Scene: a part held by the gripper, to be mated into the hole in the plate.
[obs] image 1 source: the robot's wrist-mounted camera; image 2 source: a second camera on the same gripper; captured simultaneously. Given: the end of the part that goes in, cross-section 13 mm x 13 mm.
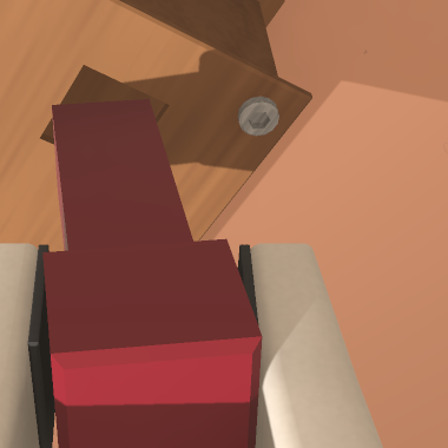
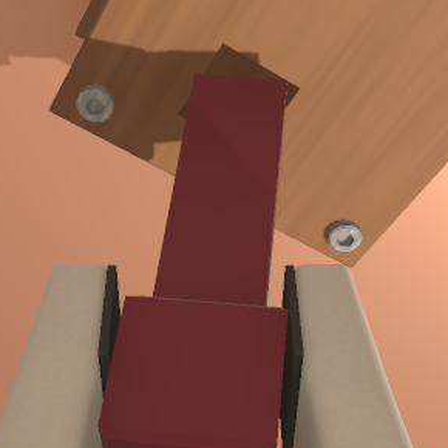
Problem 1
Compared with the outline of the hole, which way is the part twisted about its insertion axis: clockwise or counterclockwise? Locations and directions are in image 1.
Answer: It's twisted counterclockwise.

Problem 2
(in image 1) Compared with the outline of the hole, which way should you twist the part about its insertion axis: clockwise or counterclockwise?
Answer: Twist it clockwise.

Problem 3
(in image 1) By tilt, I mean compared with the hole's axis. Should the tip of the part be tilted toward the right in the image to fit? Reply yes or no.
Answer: yes

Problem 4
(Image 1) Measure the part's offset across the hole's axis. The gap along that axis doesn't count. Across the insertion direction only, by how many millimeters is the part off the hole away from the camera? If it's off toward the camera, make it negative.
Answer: +0.8 mm

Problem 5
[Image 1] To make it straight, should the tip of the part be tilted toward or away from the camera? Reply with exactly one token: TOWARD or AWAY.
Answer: TOWARD

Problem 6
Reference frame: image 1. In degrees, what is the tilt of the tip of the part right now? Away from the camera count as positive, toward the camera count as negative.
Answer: +11°

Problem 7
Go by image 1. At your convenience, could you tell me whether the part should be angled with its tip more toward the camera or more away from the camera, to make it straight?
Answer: Toward
